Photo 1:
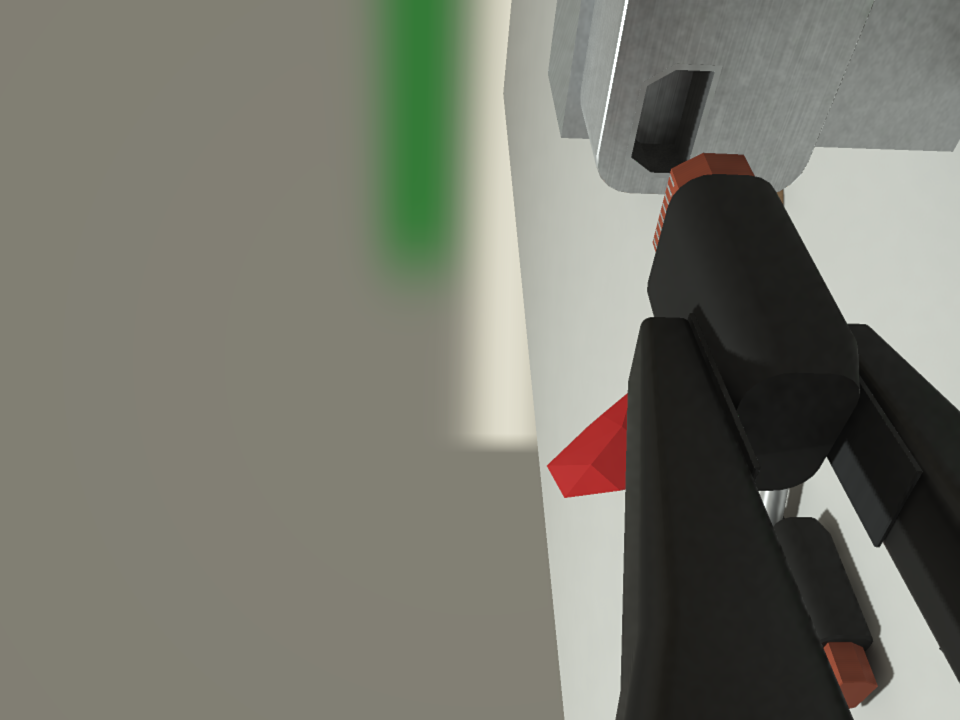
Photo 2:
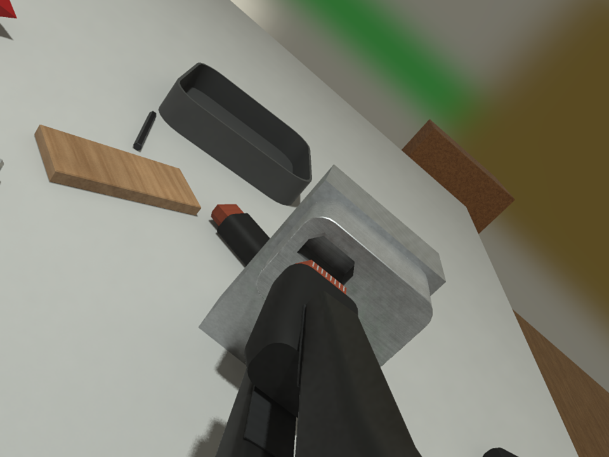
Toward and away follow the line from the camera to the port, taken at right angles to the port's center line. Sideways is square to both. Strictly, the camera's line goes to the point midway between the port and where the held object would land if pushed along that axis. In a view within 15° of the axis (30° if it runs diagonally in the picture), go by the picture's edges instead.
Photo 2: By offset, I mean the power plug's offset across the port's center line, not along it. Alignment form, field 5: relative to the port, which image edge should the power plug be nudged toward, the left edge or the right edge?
Right edge
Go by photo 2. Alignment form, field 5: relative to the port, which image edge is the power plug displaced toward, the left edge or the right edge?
Left edge
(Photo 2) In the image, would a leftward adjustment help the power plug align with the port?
No
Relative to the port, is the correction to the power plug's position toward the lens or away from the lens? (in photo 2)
Away from the lens
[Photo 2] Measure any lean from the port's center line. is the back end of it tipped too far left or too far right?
right
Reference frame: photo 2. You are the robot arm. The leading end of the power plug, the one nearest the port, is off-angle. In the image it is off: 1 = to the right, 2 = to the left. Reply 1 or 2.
2
